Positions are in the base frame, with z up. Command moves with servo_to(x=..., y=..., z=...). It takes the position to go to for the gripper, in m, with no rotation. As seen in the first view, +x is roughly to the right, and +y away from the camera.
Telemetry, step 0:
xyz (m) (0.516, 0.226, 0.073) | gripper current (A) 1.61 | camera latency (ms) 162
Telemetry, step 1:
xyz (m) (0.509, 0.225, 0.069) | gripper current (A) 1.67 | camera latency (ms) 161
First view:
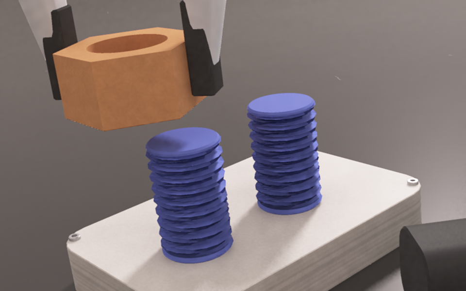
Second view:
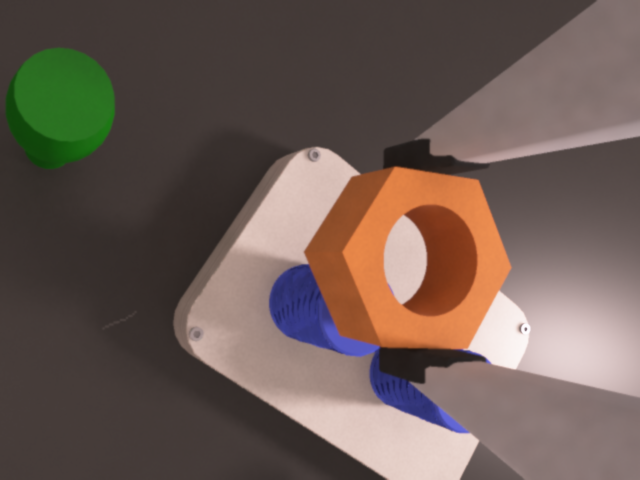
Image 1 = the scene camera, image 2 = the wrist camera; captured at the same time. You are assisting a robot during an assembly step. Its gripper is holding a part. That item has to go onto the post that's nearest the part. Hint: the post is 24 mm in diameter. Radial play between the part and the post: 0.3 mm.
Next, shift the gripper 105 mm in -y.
servo_to(x=0.509, y=0.120, z=0.069)
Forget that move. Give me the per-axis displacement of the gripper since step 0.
(-0.007, -0.001, -0.004)
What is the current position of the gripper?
(0.509, 0.225, 0.069)
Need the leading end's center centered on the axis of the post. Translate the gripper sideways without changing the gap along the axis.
servo_to(x=0.522, y=0.220, z=0.069)
